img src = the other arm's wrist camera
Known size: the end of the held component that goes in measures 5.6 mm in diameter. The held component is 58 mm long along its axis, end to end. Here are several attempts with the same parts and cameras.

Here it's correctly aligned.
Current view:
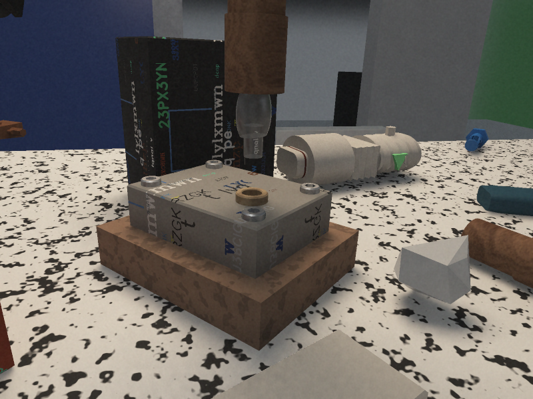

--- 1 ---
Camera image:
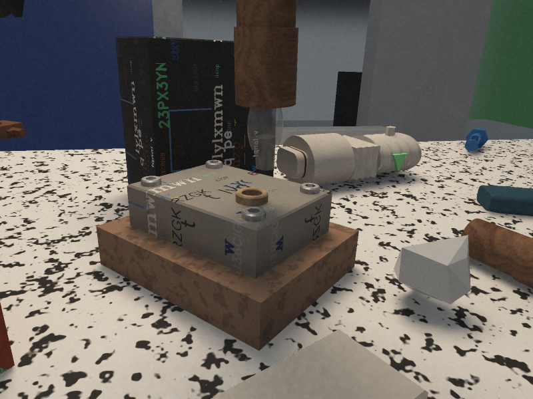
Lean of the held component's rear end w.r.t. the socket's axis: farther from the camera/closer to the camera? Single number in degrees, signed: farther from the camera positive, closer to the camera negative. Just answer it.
-2.5

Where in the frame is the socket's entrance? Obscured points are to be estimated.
(252, 192)

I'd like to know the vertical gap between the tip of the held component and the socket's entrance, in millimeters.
8.2 mm

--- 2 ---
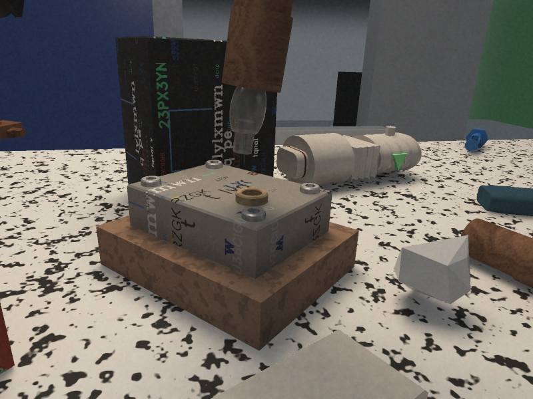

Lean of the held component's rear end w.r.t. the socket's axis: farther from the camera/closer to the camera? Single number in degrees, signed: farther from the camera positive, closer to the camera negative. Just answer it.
1.6

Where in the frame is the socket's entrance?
(252, 192)

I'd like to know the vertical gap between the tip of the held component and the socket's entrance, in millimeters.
12.1 mm

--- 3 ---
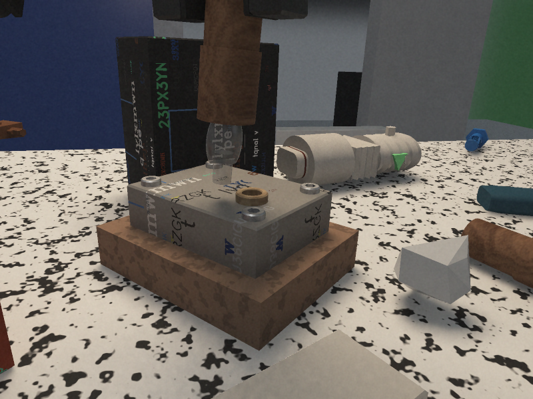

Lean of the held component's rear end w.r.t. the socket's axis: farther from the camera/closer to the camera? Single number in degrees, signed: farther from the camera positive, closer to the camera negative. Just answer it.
0.7

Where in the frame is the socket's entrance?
(252, 192)

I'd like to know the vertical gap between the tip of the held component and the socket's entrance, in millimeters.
2.8 mm

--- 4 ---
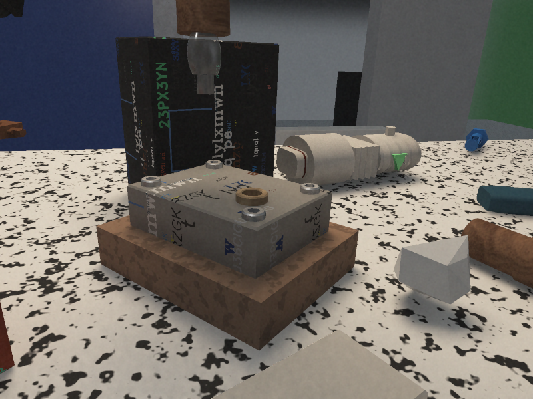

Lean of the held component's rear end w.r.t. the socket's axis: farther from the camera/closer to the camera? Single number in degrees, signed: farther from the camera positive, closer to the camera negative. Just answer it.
4.4

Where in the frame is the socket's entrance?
(252, 192)

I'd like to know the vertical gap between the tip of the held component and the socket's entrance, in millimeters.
25.8 mm
